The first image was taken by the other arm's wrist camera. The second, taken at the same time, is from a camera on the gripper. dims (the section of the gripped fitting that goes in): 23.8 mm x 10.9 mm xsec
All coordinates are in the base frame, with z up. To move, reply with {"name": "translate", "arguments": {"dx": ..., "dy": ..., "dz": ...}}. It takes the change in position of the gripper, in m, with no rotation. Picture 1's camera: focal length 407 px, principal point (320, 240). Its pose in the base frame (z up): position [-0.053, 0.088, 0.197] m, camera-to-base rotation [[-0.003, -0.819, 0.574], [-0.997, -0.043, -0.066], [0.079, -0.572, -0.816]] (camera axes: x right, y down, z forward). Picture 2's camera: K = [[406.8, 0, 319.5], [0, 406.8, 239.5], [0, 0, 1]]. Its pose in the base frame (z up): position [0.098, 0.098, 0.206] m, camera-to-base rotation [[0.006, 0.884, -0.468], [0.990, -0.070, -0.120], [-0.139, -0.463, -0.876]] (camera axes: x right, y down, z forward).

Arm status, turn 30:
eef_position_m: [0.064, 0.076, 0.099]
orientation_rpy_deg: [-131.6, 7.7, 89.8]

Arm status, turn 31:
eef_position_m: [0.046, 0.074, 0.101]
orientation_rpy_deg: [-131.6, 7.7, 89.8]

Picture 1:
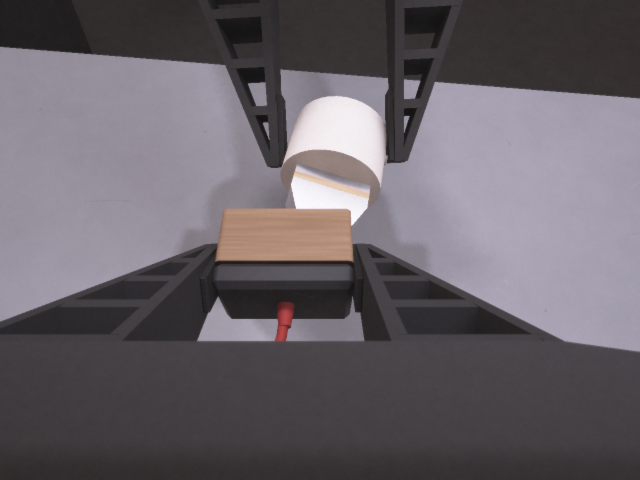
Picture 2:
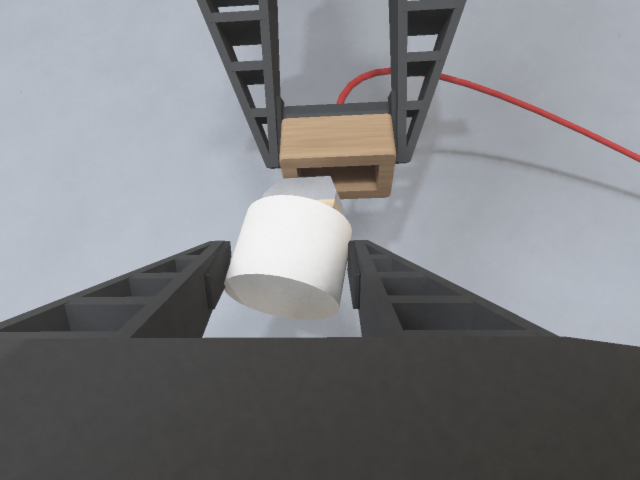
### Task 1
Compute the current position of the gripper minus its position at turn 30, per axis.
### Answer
[-0.018, -0.002, 0.002]

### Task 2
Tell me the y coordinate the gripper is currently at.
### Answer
0.074 m

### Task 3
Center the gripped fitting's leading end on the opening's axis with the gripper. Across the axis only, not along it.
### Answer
{"name": "translate", "arguments": {"dx": 0.000, "dy": 0.009, "dz": -0.001}}
